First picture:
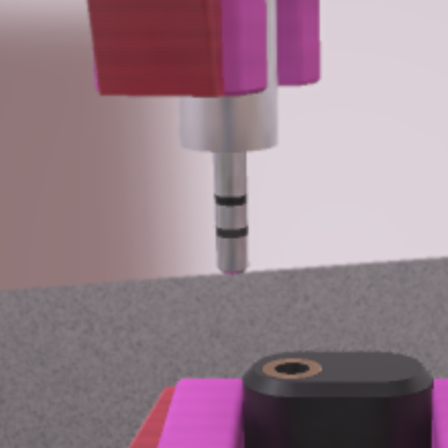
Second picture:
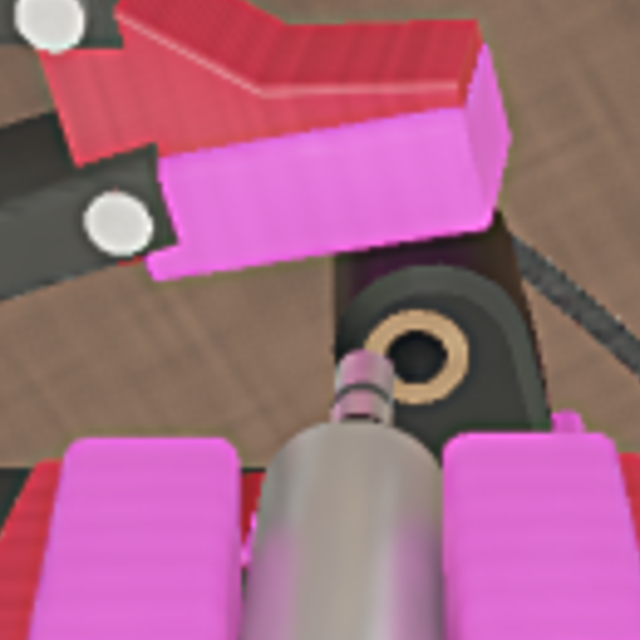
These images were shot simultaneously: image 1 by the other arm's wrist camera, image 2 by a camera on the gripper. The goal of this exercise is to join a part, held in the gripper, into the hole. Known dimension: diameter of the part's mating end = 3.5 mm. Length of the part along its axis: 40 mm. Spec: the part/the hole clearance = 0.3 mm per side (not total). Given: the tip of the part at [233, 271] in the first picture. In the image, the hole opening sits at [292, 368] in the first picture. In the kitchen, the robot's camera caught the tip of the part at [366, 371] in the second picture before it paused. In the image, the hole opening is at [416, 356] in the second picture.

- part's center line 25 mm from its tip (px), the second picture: [343, 623]
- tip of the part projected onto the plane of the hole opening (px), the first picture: [236, 374]
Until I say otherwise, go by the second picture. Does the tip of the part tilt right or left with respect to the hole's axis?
right
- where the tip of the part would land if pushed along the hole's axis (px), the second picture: [363, 281]
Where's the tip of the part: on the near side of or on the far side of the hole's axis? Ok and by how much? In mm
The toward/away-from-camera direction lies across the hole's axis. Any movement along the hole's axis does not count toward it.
near side, 5.7 mm
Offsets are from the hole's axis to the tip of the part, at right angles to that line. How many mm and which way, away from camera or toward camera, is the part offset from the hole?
5.7 mm toward the camera.
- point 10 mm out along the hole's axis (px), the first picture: [290, 284]
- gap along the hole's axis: 12.0 mm
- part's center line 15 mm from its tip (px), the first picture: [229, 134]
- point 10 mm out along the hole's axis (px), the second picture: [422, 434]
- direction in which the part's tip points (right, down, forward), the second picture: [0.06, -0.43, 0.90]
